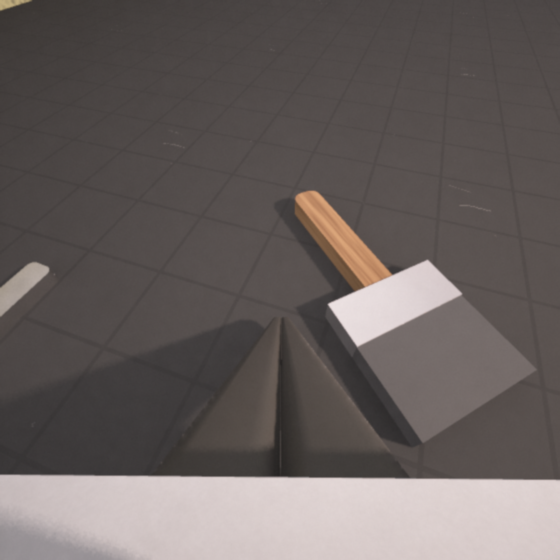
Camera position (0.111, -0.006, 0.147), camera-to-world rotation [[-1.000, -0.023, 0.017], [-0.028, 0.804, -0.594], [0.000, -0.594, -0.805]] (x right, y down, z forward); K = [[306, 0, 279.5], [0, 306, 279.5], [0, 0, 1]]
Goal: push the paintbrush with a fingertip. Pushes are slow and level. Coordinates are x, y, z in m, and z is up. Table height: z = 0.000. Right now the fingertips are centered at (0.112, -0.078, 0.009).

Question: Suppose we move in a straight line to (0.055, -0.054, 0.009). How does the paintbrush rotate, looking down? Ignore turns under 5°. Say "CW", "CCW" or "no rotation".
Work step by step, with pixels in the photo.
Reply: The push goes from (281, 328) to (406, 379).
In the photo, it goes mostly right.
The center of mass is at (389, 302).
The push's line passes below the center of mass.
Pushing right, below the center of mass, turns it counterclockwise.
Answer: CCW
